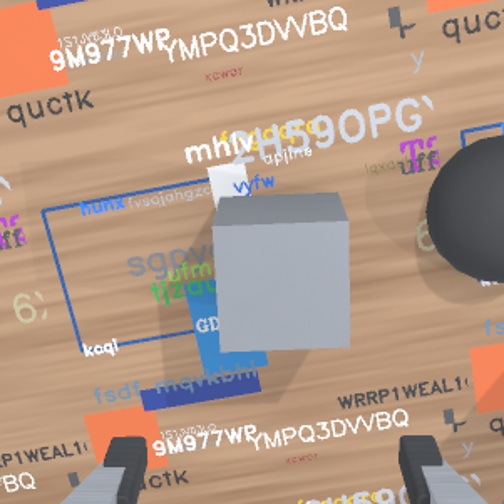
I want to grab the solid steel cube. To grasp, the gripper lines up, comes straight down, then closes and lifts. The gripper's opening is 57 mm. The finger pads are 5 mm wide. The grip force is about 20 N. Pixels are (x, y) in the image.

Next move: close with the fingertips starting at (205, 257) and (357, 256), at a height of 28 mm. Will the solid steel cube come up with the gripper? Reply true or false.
true
